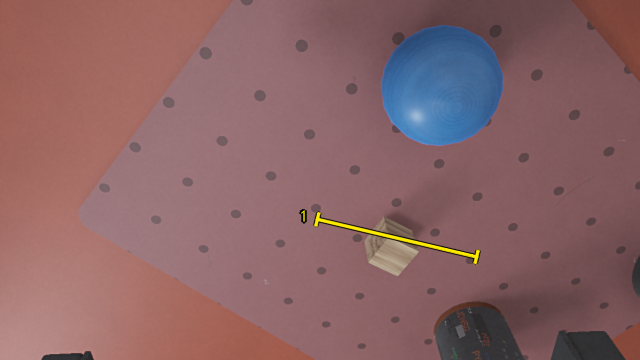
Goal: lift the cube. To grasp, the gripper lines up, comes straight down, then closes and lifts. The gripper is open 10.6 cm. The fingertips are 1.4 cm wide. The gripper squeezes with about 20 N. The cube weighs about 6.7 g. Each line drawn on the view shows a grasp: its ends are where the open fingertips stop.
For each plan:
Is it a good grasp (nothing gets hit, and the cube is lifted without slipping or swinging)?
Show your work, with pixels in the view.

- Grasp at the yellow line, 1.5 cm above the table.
Open fingertips: (317, 219) and (476, 256)
Way in: clear.
The fingers overlap it by 0.8 cm from their tips.
Width at the pads: 2.4 cm
Once gripped, the pads press on it about 5° from head-on.
Weight: about 6.7 g
Center of mass: (390, 246), 0.8 cm horizontally from the middle of where it's gripped
The pads can hold that.
Answer: Yes
